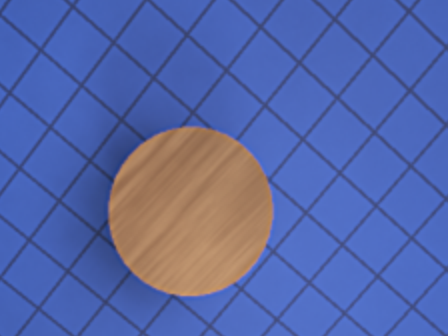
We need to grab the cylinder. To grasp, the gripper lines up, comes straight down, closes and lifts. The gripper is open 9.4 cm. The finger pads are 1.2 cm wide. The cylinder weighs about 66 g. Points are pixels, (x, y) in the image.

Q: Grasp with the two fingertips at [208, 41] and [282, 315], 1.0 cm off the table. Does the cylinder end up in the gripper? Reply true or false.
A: false
